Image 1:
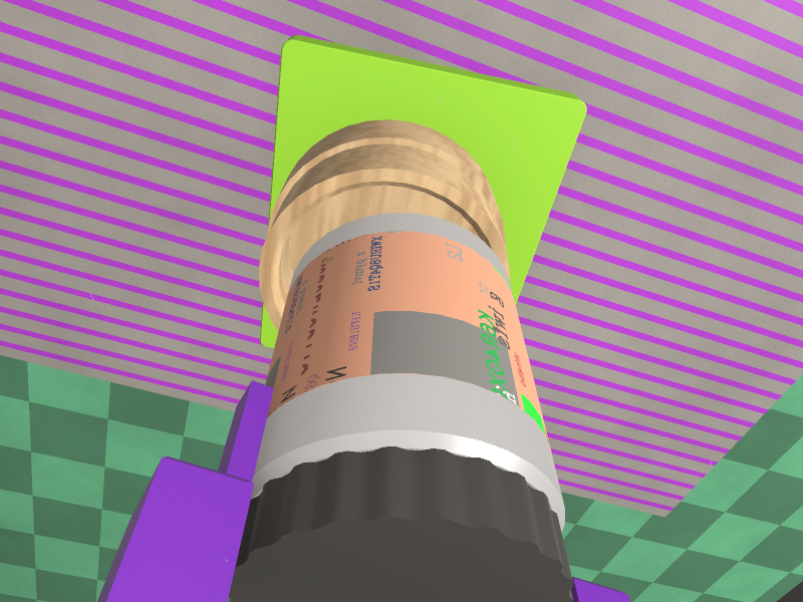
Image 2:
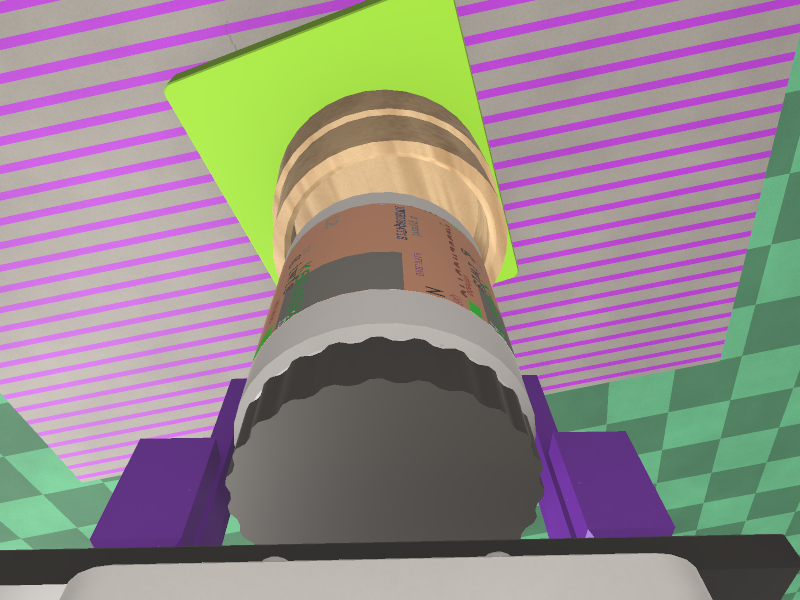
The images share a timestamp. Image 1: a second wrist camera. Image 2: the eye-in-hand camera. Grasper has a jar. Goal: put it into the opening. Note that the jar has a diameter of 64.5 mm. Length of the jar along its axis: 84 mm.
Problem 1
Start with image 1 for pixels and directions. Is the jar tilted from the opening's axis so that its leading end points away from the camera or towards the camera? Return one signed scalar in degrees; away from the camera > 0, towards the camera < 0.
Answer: -6.7
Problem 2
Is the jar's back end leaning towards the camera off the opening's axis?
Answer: no
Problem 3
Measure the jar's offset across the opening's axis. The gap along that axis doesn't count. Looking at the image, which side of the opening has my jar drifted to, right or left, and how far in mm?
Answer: Right, 4.9 mm
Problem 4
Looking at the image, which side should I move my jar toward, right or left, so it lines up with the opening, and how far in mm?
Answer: Left, 4.9 mm
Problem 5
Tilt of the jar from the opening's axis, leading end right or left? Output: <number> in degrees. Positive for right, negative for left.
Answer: -0.5
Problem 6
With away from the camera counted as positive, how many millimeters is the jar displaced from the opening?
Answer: -2.2 mm
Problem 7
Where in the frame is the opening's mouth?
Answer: (384, 289)
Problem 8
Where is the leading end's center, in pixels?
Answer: (400, 304)
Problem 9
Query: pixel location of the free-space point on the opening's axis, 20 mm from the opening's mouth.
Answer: (382, 326)
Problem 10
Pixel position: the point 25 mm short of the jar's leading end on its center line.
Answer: (400, 366)
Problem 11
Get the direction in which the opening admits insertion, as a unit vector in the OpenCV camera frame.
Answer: [0.01, -0.54, 0.84]
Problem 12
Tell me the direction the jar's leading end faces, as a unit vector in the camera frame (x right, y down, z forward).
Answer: [0.00, -0.64, 0.77]
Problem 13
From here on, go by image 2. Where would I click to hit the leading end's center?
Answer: (384, 285)
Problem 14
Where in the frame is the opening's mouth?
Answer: (391, 253)
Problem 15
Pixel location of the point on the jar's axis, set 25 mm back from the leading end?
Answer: (384, 328)
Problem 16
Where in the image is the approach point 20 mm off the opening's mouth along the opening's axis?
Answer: (397, 288)
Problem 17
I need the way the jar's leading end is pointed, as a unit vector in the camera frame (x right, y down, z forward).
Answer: [-0.03, -0.52, 0.85]
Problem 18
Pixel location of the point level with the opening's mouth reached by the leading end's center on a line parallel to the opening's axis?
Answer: (382, 264)
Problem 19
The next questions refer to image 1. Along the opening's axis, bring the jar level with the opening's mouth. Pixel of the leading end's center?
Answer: (400, 283)
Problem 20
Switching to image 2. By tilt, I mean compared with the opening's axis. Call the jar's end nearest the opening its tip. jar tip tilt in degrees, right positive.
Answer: 3.0
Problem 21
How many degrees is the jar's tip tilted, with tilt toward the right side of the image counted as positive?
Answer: 3.0°
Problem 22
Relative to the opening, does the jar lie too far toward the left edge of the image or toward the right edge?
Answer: It lies too far toward the left edge.
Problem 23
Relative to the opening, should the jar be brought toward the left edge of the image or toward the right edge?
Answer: It should be brought toward the right edge.
